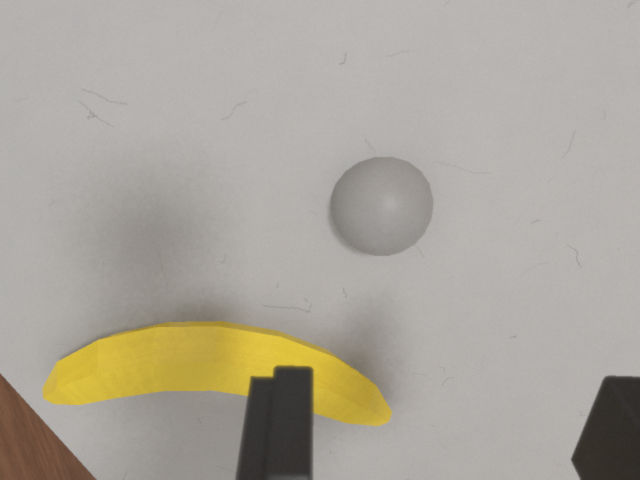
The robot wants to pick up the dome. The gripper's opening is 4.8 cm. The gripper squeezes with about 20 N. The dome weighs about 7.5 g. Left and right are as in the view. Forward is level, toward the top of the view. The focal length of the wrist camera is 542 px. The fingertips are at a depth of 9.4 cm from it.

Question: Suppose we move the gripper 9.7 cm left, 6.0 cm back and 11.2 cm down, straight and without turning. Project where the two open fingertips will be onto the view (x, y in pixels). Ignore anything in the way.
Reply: (77, 307) and (196, 311)

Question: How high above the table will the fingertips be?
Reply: -0.6 cm

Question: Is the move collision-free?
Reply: No
